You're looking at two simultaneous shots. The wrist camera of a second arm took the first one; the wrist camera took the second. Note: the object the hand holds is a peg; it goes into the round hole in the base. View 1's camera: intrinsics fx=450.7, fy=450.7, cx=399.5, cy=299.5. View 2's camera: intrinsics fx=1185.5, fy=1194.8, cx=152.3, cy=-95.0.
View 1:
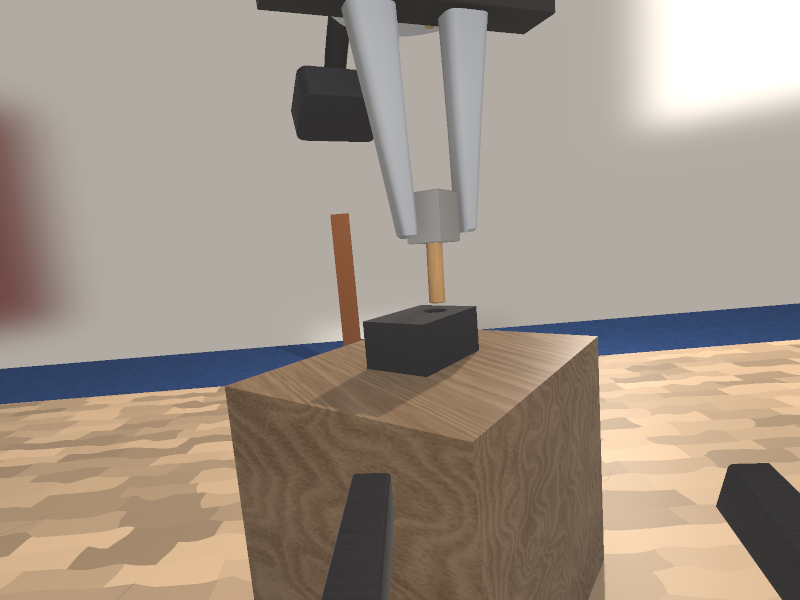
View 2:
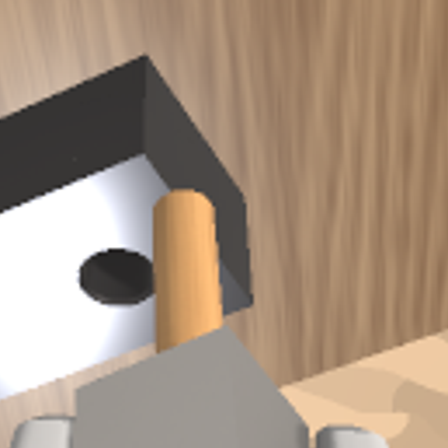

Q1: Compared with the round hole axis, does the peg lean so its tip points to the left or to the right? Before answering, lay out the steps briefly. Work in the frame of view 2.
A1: Tip at (182, 211)
30 mm back along its center line: (194, 430)
If it were straight, that would be at (185, 433)
The difference has a component of 9.0 px to the right
At about 10.19 px/mm, that's 9.0 / 10.19 = 0.9 mm
Its back end leans asin(0.9 / 30) = 2° that way, so its tip points to the left
=> Left
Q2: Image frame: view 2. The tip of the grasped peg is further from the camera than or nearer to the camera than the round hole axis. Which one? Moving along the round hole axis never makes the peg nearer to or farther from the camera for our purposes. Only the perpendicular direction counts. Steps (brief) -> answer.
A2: View 2: tip at (182, 211), round hole at (118, 278)
View 1: tip at (437, 302), round hole at (435, 310)
Let g be the gap along the axis, d the offset away from view 2's camera, and s the offset to the right in view 2
s ≈ 7.8 mm
In view 2 it looks -8.0 mm out along the axis: 0.74 g + 0.68 d - 0.02 s = -8.0
In view 1 it looks 3.6 mm out along the axis: 0.99 g - 0.14 d + 0.07 s = 3.6
Solving: g = 1.3 mm, d = -12.9 mm
=> Nearer
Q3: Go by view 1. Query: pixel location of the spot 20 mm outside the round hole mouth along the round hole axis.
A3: (431, 263)
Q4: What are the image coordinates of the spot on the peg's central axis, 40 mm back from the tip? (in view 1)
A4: (432, 213)
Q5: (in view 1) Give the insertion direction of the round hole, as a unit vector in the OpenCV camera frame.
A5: [0.08, 0.99, 0.13]
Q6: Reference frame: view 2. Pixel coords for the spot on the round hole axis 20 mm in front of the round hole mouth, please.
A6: (111, 417)
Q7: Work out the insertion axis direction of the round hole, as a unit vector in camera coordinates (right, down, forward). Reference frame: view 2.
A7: [0.01, -0.50, 0.86]
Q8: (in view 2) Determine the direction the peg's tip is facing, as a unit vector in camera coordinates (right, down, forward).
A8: [-0.02, -0.49, 0.87]
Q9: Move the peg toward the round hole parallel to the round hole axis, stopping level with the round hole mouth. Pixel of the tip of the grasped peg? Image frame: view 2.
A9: (182, 203)
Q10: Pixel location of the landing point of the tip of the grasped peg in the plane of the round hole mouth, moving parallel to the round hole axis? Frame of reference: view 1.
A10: (437, 305)
